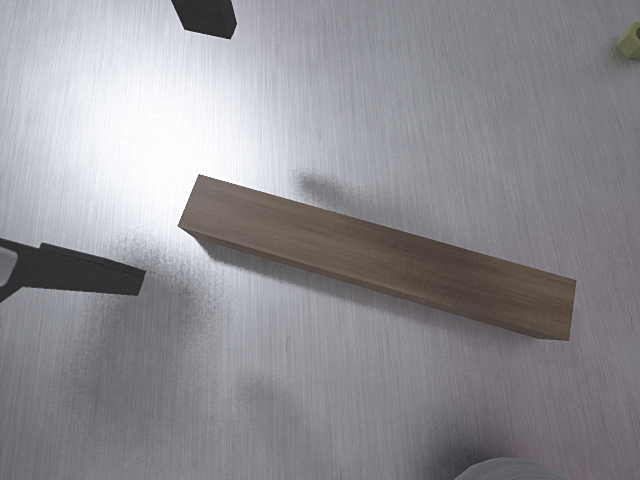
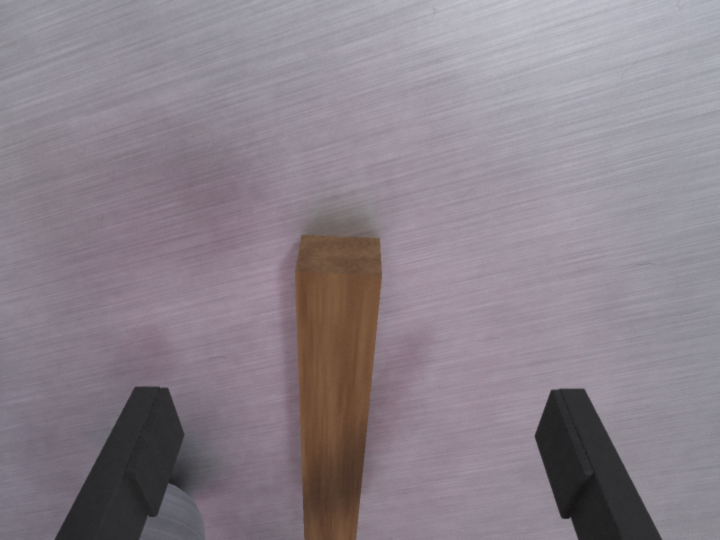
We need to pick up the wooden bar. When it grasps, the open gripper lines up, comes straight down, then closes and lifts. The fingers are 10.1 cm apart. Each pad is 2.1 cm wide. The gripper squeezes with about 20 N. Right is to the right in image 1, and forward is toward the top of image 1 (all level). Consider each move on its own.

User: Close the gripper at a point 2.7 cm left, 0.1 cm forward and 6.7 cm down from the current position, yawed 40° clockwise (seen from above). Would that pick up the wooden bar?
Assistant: No.

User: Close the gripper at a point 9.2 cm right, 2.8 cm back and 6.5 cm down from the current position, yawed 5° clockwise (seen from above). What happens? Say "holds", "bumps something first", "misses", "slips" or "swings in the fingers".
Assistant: holds

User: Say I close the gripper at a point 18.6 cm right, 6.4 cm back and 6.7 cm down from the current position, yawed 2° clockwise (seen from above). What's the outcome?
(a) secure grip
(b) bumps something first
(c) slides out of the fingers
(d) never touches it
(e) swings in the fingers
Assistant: a

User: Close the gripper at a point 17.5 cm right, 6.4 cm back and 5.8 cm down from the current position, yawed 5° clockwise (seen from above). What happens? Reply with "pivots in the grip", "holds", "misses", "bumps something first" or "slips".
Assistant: holds

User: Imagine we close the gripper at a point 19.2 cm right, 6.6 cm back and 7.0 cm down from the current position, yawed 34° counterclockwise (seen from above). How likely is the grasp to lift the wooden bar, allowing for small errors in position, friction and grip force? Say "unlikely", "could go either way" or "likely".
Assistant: unlikely

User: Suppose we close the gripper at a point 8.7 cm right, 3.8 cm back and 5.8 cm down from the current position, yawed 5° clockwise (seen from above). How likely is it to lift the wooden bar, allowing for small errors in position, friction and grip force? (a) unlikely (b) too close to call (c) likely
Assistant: c

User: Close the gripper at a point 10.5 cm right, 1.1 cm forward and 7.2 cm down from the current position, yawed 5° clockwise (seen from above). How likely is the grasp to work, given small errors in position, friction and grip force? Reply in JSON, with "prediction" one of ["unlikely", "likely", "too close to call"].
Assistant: {"prediction": "unlikely"}

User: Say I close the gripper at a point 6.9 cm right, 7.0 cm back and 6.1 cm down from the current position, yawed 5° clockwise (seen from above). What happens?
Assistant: A finger hits the wooden bar on the way in.

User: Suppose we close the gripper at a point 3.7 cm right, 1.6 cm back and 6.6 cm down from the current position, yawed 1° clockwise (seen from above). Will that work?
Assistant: Yes.

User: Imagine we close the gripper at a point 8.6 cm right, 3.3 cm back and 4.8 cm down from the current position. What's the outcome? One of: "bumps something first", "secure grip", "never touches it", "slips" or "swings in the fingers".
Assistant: never touches it
